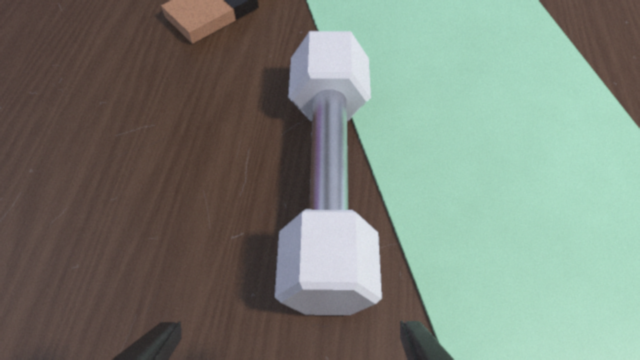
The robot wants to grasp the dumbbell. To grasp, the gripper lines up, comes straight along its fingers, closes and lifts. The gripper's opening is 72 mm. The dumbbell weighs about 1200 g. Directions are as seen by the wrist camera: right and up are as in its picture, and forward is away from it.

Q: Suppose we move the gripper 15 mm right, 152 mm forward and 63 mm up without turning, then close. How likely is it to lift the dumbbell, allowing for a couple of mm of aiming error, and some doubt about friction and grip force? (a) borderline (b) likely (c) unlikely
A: a

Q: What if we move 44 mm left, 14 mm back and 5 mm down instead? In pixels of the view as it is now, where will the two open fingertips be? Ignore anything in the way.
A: (23, 359) and (262, 359)

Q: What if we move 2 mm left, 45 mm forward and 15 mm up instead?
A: (208, 261) and (377, 261)

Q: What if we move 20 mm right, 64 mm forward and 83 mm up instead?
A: (265, 107) and (419, 106)

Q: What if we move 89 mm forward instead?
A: (231, 275) and (370, 274)

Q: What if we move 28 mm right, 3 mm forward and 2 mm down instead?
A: (266, 334) and (480, 333)

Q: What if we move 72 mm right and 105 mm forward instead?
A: (366, 269) and (497, 268)

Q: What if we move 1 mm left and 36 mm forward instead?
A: (204, 301) and (381, 300)

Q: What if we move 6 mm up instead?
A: (181, 312) and (399, 311)
